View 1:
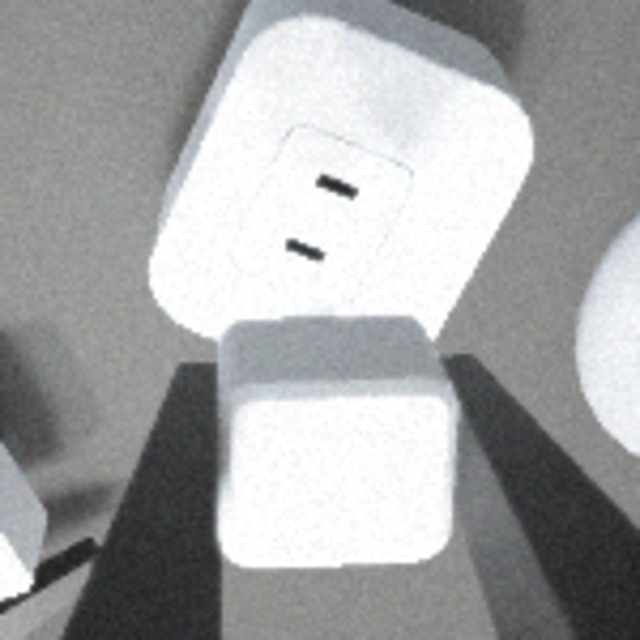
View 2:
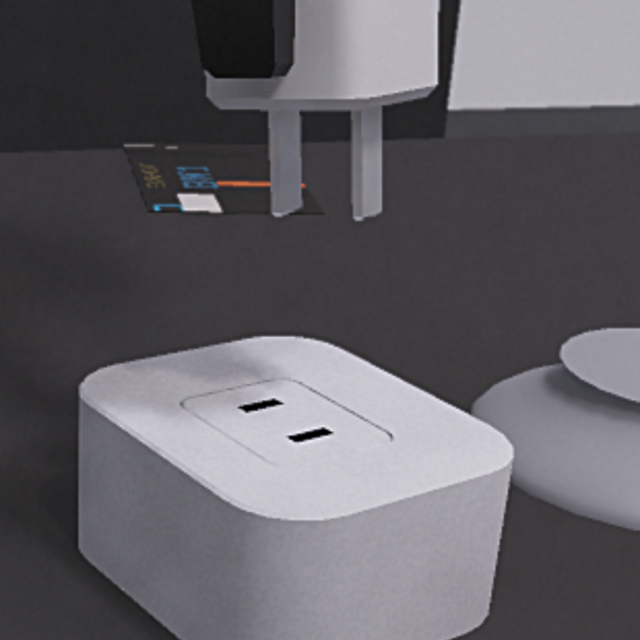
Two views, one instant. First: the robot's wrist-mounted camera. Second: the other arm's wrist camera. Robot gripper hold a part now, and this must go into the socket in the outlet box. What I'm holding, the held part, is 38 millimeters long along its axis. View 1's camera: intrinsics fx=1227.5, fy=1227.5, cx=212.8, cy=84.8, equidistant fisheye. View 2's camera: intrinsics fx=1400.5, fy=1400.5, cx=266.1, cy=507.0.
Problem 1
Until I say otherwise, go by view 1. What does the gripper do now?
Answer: Tilt the part's tail end 4° to the left and 8° further from the camera, pivoting on its tip. Roll it 24° clockwise, as seen from its tail end. Shift the part 2 mm to the right and 5 mm nearer to the camera. Then slide it straight in.
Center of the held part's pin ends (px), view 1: (313, 351)
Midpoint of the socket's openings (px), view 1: (321, 219)
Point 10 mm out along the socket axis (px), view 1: (323, 246)
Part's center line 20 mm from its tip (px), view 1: (325, 413)
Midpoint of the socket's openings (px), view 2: (285, 420)
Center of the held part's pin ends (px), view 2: (326, 214)
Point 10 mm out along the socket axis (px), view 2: (289, 359)
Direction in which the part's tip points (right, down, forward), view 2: [0.03, 0.94, 0.35]
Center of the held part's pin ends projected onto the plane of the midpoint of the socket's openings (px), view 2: (307, 432)
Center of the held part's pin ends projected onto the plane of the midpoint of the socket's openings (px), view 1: (308, 246)

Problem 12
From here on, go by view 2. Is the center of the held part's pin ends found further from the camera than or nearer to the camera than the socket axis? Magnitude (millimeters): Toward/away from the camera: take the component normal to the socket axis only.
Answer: Nearer, 4 mm

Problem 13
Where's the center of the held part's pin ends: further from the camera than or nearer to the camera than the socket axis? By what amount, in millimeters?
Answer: Nearer, 4 mm

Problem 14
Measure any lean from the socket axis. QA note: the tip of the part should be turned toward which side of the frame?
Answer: Left

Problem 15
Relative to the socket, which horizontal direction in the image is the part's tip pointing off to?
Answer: Right
